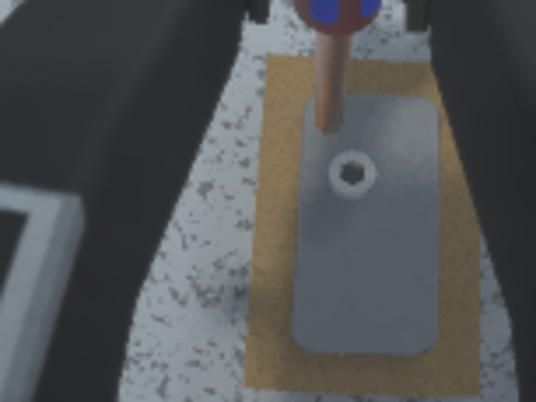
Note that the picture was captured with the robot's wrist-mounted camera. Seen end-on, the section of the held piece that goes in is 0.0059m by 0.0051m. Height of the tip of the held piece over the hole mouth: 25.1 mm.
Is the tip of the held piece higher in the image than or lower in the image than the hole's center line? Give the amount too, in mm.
higher, 6 mm
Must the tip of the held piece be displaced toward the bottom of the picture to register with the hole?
yes
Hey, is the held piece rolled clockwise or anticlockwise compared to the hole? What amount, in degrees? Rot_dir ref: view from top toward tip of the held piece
Unclear from this view: somewhere between 30.0° clockwise and 5.0° anticlockwise. I'd look again from closer, or from another side.
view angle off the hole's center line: 11.2°
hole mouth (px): (352, 172)
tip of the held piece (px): (328, 123)
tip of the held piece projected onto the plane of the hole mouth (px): (327, 147)
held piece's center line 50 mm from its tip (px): (333, 55)
